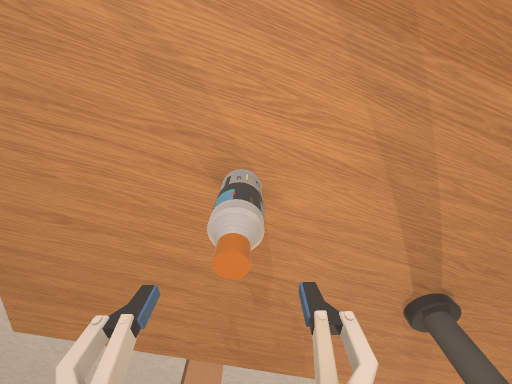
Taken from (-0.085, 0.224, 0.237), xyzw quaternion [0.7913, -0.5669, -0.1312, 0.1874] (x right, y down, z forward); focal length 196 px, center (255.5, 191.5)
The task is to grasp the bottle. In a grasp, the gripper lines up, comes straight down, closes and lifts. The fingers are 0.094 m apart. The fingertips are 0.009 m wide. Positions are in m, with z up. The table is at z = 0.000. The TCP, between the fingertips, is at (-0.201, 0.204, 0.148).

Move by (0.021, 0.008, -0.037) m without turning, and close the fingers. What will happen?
It slips out as the fingers close.

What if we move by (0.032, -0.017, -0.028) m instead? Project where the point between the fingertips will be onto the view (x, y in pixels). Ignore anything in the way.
(267, 233)

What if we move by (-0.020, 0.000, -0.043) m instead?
(228, 260)

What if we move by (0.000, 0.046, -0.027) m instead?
(174, 244)

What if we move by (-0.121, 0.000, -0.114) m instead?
(216, 272)
